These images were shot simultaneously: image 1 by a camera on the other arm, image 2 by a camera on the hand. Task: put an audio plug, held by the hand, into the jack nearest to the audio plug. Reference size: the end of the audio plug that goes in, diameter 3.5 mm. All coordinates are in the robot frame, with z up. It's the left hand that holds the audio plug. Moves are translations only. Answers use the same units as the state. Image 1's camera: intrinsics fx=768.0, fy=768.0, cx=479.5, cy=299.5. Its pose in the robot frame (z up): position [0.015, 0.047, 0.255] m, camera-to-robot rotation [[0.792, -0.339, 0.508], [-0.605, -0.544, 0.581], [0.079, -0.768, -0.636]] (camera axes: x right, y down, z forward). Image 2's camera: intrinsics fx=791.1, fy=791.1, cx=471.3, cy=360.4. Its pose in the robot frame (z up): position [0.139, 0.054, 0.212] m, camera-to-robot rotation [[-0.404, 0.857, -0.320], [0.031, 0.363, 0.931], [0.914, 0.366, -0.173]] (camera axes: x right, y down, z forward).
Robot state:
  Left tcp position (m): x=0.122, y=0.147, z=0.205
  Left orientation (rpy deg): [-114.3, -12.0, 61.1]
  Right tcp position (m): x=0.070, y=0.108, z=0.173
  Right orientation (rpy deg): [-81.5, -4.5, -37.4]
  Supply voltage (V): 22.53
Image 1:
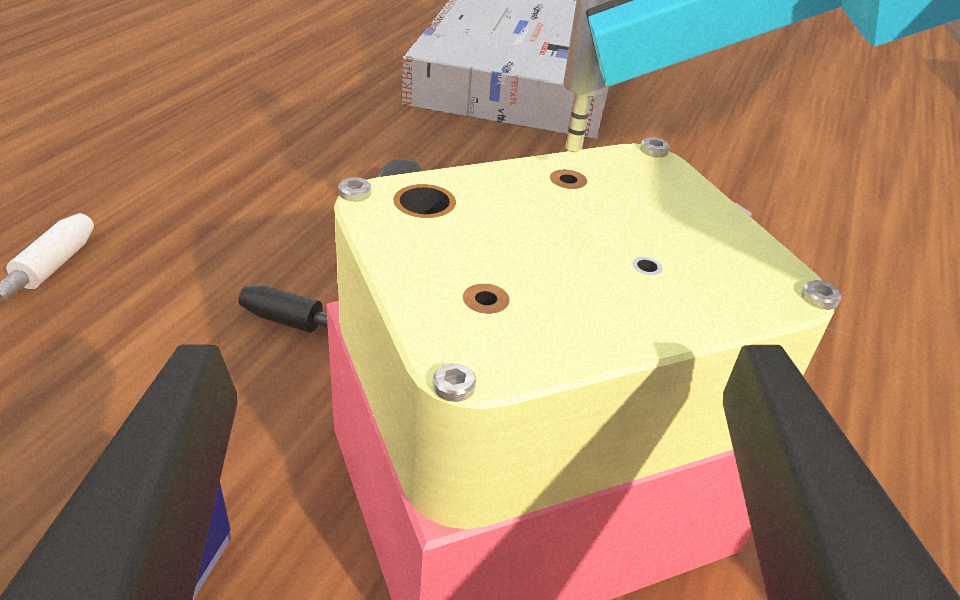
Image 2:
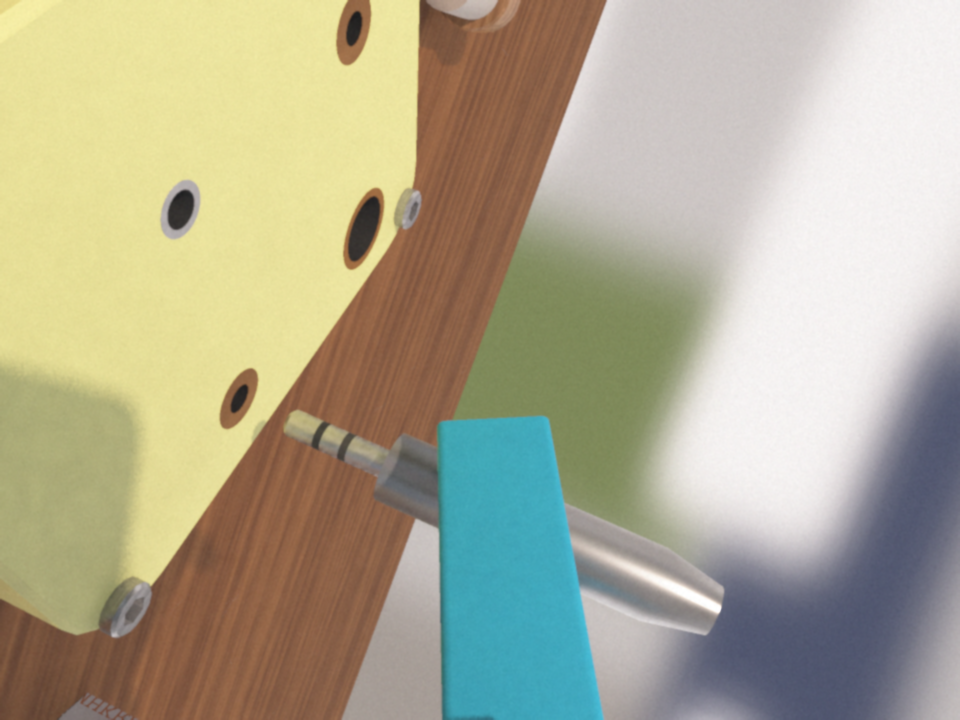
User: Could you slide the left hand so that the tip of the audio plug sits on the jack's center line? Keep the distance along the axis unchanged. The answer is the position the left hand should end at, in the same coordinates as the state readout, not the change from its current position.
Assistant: x=0.122, y=0.147, z=0.205
